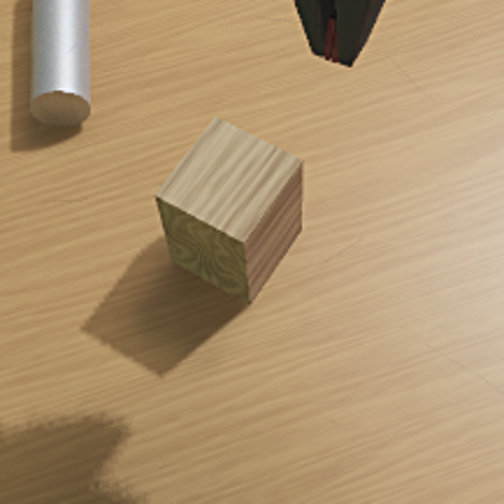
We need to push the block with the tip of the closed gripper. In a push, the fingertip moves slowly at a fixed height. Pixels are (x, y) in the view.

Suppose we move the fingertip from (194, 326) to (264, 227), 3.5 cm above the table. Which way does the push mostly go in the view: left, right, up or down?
up

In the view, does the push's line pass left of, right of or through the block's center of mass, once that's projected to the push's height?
Right of it

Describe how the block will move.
It slides, and turns counterclockwise by about 40° (seen from above).
